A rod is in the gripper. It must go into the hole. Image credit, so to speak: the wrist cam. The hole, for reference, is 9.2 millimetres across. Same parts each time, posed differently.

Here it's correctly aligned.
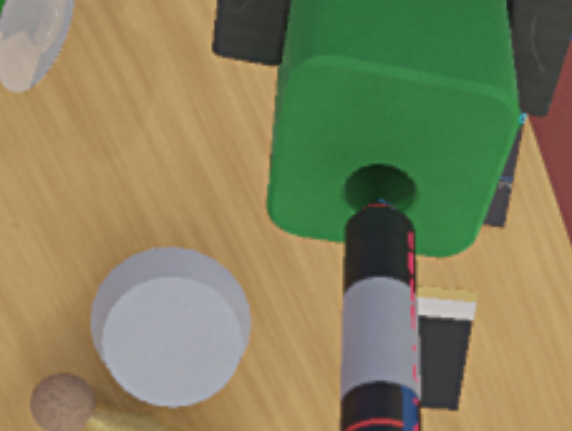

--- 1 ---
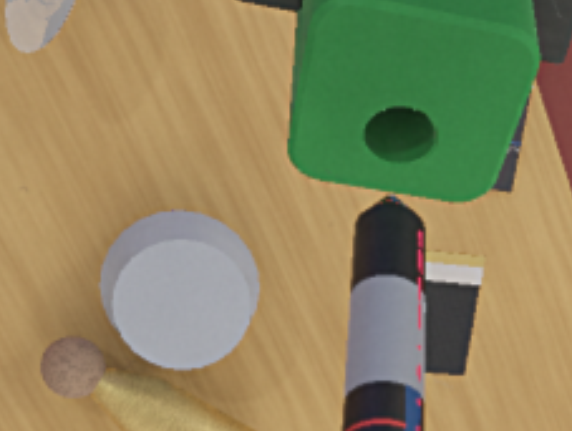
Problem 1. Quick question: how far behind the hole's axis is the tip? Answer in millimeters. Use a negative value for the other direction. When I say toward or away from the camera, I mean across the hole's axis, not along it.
3

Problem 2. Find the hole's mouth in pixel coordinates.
(399, 137)

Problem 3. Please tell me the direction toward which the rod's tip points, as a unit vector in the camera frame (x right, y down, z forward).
[-0.01, -0.80, 0.60]

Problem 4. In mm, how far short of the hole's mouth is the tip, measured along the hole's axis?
9 mm

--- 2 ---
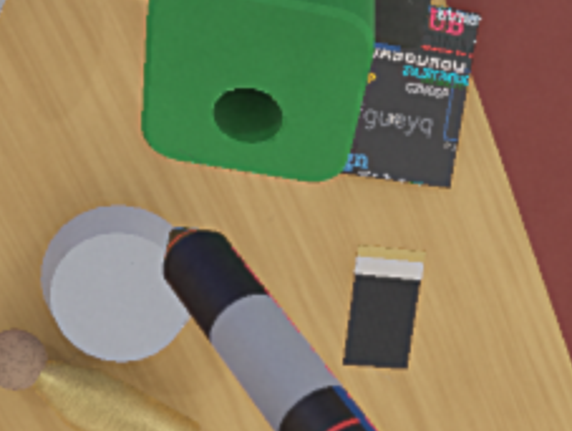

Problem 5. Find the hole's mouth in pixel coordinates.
(247, 118)

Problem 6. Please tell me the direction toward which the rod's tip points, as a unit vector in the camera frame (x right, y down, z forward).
[-0.57, -0.68, 0.46]

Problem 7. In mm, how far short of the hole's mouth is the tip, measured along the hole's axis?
23 mm

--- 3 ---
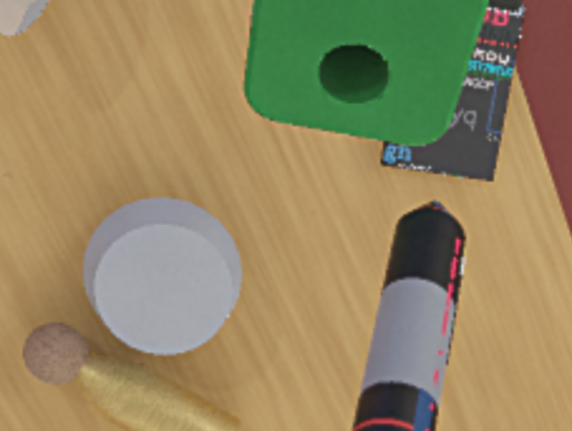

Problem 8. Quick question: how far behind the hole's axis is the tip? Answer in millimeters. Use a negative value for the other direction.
7

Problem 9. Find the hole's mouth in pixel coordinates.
(353, 76)

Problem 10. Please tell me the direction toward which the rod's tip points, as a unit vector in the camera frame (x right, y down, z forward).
[0.11, -0.78, 0.61]

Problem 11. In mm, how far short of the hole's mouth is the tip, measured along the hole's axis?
17 mm

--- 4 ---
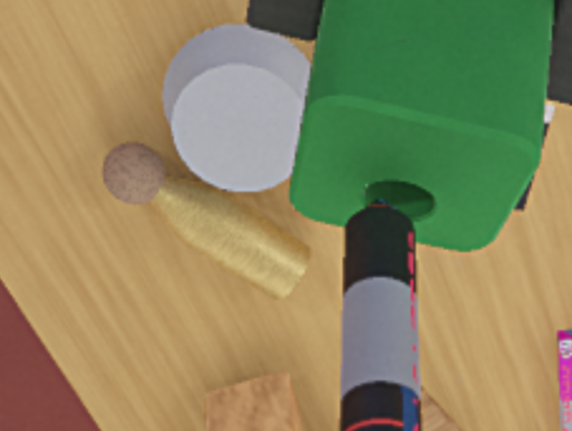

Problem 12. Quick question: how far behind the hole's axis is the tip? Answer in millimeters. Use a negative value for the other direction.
-1

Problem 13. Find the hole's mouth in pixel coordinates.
(398, 202)

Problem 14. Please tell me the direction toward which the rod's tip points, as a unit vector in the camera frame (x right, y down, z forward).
[-0.04, -0.79, 0.61]

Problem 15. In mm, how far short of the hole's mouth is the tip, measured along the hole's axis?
1 mm

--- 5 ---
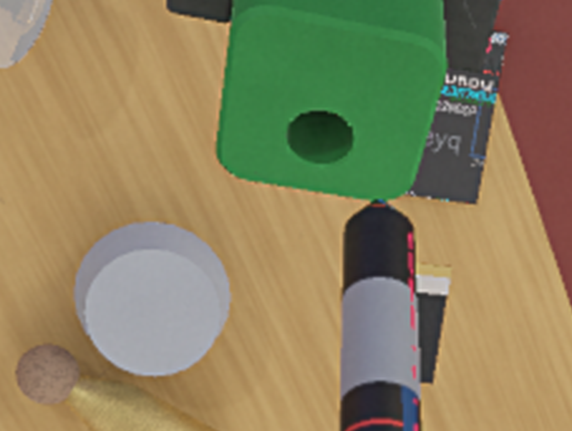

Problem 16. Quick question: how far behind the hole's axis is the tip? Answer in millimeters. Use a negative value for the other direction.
-4

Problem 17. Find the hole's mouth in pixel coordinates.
(320, 139)

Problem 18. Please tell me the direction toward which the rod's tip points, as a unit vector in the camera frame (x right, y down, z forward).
[-0.05, -0.79, 0.61]

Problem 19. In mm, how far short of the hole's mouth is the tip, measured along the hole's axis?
17 mm

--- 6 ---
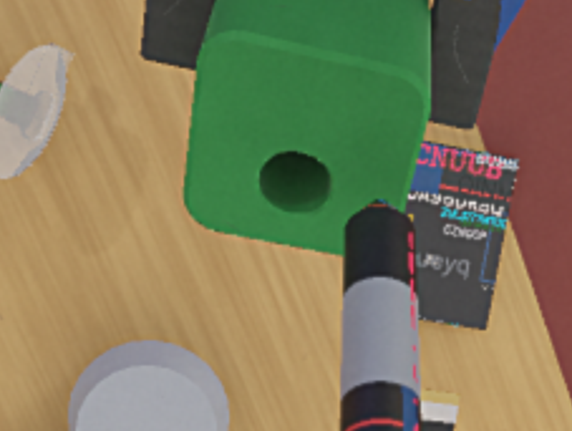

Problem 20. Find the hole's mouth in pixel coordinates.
(294, 184)

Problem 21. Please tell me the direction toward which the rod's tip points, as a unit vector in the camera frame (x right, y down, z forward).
[-0.04, -0.79, 0.61]

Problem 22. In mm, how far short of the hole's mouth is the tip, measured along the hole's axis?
3 mm

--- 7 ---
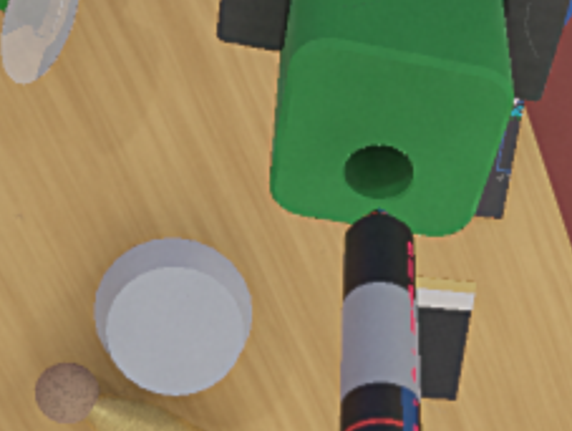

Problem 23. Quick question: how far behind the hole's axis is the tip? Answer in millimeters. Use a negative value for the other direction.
0

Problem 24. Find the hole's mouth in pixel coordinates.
(378, 174)

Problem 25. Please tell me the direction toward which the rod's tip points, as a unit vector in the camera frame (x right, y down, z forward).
[-0.05, -0.76, 0.65]

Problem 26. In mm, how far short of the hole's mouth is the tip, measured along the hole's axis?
8 mm
